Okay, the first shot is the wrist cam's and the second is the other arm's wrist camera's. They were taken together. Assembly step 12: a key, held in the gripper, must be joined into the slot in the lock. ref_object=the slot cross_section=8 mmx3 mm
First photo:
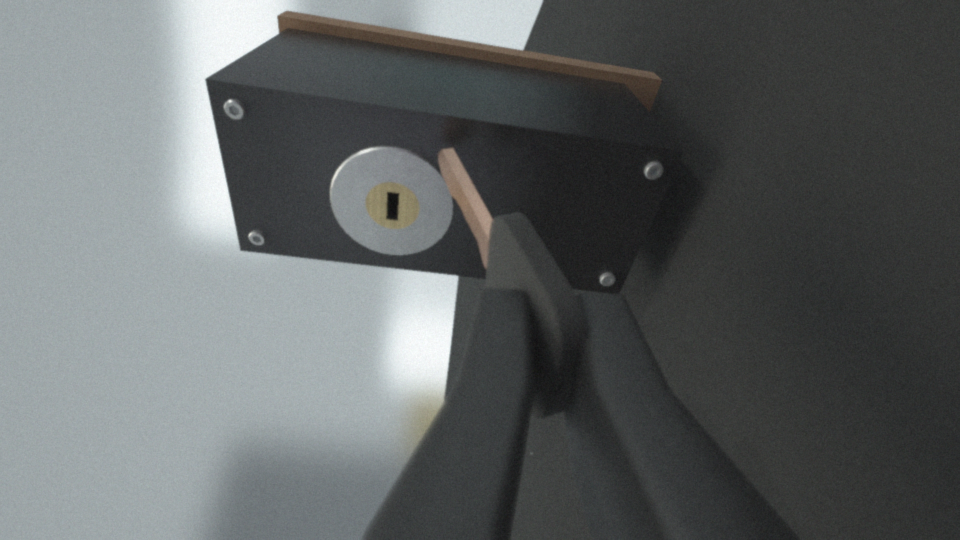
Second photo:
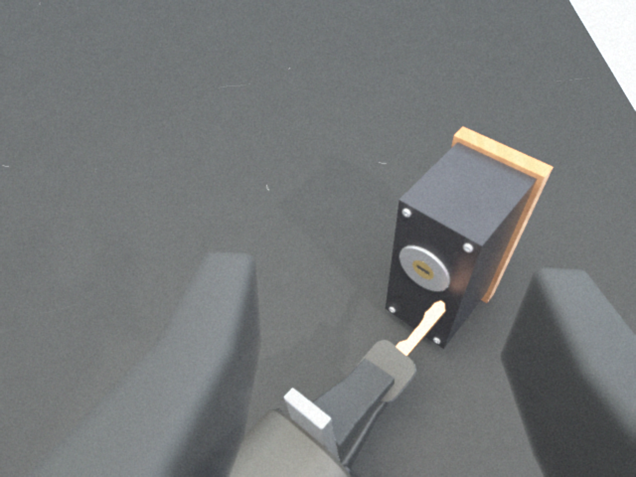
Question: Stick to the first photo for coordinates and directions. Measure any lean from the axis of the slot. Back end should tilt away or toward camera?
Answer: toward
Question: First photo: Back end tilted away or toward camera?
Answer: away
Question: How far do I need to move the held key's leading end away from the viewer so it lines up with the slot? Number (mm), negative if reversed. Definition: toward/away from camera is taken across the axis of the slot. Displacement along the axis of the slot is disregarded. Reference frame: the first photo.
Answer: 18.1
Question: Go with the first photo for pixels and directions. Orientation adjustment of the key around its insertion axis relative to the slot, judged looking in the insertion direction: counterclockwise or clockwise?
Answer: clockwise
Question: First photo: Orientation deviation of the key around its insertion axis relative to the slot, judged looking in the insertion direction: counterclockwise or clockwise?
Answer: counterclockwise
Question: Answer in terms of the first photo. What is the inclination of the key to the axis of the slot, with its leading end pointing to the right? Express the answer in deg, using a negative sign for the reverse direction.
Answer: -19.8
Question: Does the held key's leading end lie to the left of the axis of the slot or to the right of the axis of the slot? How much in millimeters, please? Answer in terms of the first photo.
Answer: right, 9.2 mm
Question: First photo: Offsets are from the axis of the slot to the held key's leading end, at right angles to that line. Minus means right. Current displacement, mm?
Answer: -9.2 mm
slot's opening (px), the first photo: (392, 206)
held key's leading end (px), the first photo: (443, 156)
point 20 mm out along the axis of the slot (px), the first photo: (379, 253)
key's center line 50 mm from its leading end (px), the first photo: (533, 330)
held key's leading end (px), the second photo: (442, 303)
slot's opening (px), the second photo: (423, 269)
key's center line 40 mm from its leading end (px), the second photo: (394, 360)
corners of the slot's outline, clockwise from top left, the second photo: (417, 264), (429, 272), (429, 275), (416, 267)
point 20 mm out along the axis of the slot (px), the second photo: (401, 294)
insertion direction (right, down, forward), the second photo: [0.66, -0.61, 0.44]
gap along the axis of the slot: 4.0 mm
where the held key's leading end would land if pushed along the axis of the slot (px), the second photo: (446, 298)
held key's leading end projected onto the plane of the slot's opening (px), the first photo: (444, 149)
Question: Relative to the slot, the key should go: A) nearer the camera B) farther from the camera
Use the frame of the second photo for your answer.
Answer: A
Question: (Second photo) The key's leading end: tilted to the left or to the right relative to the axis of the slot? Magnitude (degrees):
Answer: right, 0.5 deg
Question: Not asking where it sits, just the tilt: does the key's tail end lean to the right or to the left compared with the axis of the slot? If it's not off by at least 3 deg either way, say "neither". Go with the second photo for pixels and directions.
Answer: neither
